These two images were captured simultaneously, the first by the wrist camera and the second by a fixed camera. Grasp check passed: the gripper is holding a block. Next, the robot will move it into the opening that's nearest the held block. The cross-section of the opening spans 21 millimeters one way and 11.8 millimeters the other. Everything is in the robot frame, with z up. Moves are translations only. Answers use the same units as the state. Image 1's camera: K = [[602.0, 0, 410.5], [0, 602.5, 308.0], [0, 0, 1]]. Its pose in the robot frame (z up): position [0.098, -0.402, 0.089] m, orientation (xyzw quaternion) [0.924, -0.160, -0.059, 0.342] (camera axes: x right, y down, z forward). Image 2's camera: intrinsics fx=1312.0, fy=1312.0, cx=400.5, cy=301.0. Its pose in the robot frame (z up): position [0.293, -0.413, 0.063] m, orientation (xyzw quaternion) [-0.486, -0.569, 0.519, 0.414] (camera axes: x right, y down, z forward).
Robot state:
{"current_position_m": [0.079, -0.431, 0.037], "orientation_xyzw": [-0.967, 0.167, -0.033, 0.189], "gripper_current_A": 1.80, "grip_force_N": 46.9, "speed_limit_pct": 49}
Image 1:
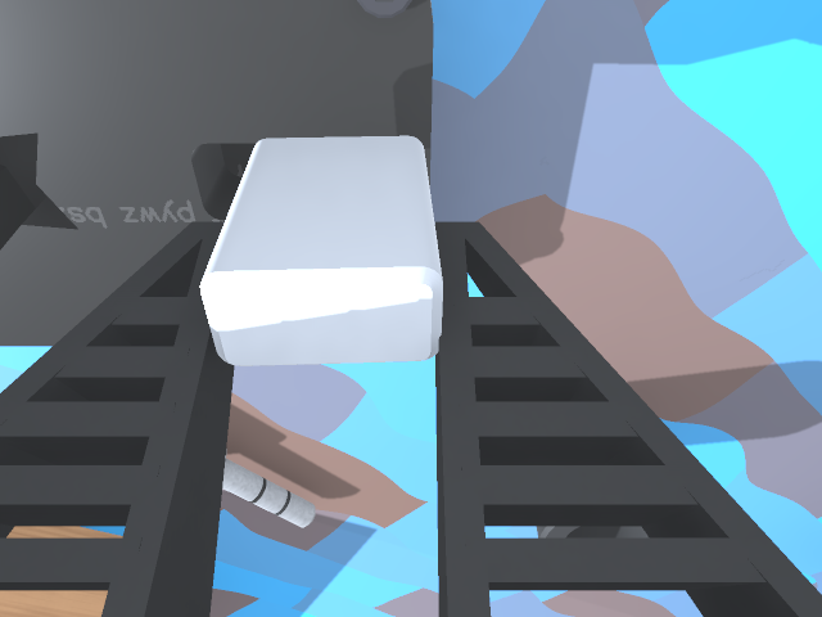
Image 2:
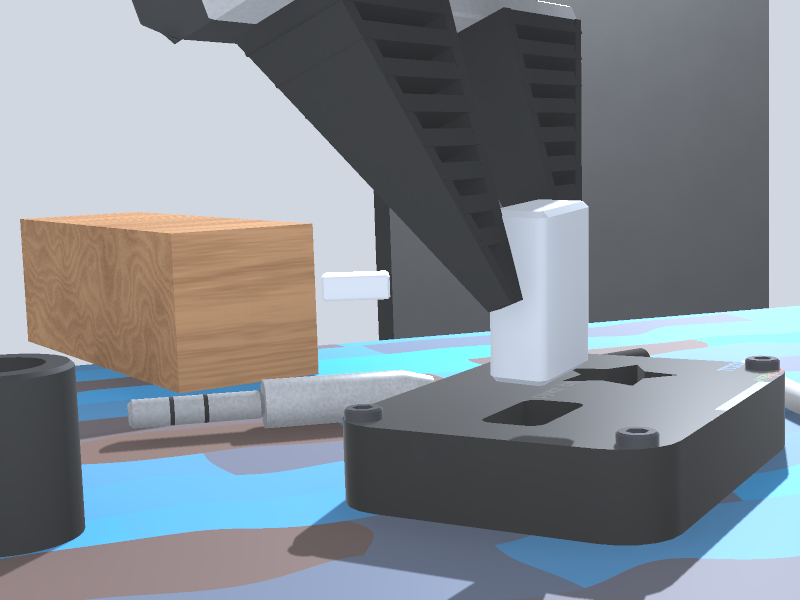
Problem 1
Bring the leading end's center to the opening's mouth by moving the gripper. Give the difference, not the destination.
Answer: [-0.012, -0.002, -0.009]
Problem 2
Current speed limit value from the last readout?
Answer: 49%
